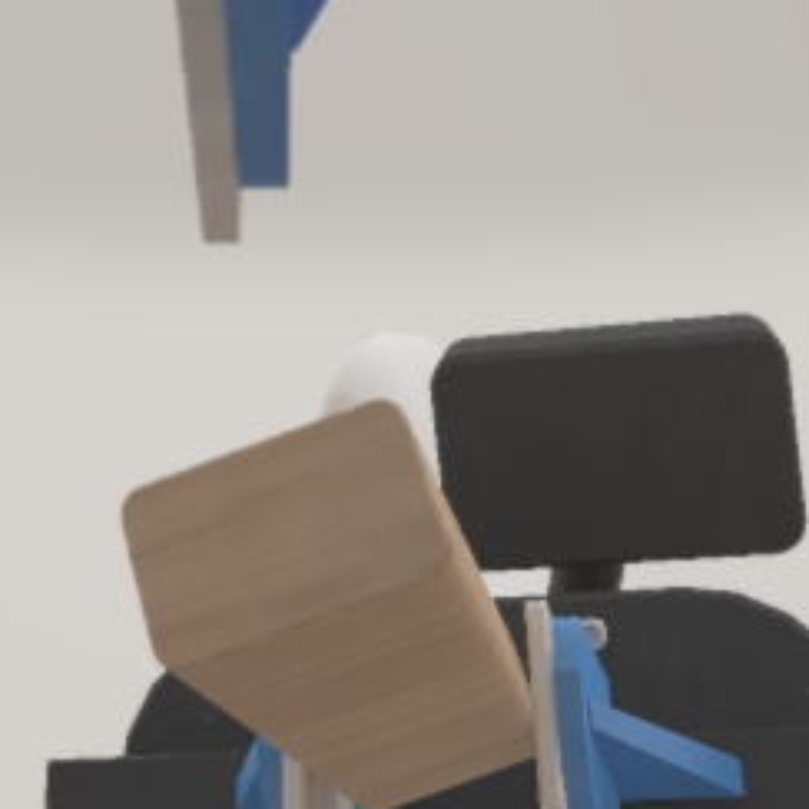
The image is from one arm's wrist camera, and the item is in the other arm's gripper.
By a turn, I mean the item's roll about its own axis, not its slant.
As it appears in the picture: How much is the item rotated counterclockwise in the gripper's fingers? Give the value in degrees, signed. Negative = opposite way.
17
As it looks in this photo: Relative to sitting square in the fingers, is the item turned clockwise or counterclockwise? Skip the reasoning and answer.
Counterclockwise
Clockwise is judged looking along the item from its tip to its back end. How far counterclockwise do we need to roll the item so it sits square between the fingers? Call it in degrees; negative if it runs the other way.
-17
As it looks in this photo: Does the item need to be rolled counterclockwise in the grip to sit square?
No
